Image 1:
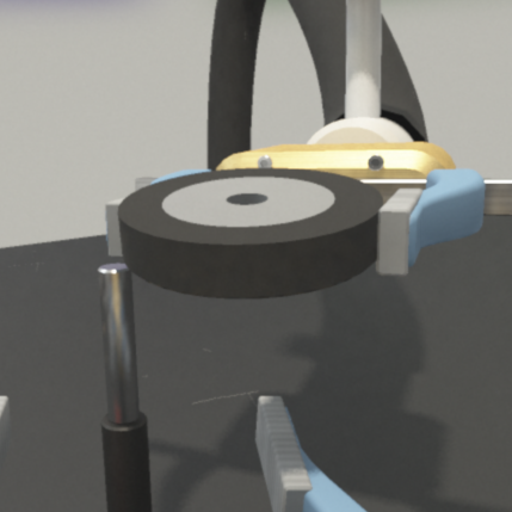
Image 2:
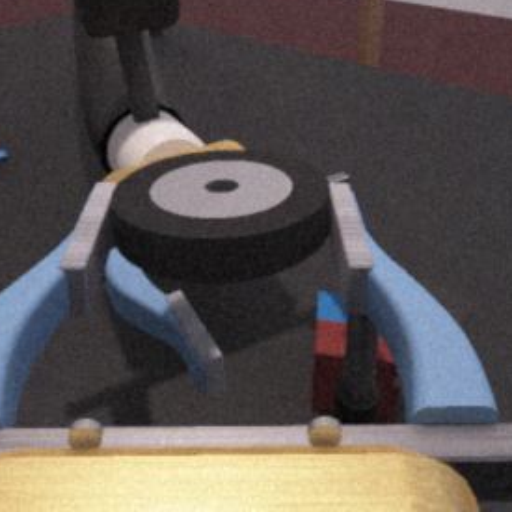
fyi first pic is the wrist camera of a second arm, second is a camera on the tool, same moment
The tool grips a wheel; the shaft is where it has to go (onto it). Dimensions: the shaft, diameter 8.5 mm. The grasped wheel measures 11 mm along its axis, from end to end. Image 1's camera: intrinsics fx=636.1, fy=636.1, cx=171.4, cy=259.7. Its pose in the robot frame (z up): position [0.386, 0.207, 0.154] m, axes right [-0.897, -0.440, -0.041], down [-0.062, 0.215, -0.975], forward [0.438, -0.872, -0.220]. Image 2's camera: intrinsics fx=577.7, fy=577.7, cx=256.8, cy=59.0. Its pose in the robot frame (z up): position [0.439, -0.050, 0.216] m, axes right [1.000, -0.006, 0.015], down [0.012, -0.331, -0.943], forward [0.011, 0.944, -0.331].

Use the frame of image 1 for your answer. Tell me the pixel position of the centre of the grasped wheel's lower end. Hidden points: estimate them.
(248, 246)
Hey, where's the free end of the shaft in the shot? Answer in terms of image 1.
(114, 266)
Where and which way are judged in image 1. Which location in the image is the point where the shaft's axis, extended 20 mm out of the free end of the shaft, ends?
(109, 188)
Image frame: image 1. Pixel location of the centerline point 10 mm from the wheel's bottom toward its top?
(247, 202)
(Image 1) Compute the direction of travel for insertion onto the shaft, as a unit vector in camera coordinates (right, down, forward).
[0.04, 0.97, 0.22]
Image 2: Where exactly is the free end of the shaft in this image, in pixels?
(369, 265)
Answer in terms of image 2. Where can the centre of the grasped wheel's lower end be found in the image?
(223, 225)
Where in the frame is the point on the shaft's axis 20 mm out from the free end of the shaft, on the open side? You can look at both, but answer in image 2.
(375, 198)
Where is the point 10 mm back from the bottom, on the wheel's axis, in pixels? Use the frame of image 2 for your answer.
(221, 189)
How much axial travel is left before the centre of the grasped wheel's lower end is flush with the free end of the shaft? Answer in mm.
8 mm
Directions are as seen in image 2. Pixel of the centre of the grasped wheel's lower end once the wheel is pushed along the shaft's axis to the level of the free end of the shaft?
(223, 251)
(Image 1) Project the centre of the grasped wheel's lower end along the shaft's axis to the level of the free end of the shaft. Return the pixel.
(248, 282)
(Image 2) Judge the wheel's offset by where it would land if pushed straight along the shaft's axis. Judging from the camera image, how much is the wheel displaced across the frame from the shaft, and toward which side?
38 mm toward the left
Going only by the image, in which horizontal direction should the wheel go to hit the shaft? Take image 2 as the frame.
Rightward
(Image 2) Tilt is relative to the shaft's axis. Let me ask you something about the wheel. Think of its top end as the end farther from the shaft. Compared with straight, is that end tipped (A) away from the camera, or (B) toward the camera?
A
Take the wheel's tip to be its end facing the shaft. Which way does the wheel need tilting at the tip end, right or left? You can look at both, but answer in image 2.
Left
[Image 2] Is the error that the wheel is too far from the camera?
Yes
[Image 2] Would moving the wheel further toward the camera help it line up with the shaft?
Yes
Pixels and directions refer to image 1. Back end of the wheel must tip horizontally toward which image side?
Right
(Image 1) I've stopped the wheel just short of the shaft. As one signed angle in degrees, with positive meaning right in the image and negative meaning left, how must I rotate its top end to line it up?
2°
